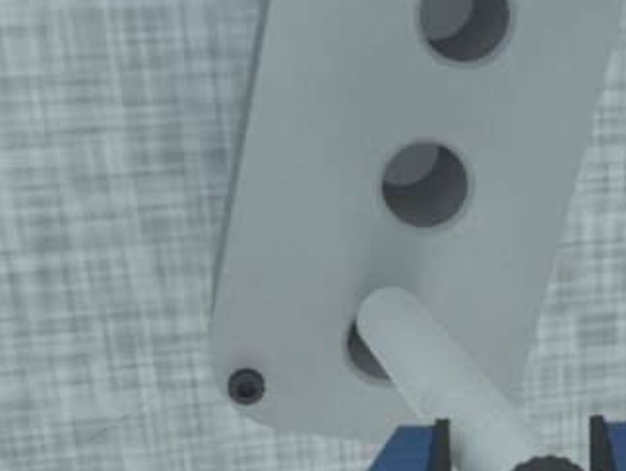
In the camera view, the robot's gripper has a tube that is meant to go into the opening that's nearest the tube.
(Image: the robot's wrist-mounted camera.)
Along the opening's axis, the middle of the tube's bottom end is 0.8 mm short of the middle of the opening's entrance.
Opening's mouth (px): (389, 343)
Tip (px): (386, 315)
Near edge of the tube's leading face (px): (378, 289)
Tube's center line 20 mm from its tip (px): (437, 378)
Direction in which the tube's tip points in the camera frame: [-0.37, -0.38, 0.85]
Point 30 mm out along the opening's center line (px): (425, 444)
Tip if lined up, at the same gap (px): (390, 345)
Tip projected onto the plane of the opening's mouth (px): (385, 313)

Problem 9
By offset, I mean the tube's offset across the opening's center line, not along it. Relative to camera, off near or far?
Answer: Near

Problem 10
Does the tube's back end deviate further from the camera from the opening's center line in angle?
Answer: Yes

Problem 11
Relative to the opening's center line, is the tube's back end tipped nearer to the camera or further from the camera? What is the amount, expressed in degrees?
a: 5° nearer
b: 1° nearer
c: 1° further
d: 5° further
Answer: d

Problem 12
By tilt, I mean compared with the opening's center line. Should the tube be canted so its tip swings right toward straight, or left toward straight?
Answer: Right

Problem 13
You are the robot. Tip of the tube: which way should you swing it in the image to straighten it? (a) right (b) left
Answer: a
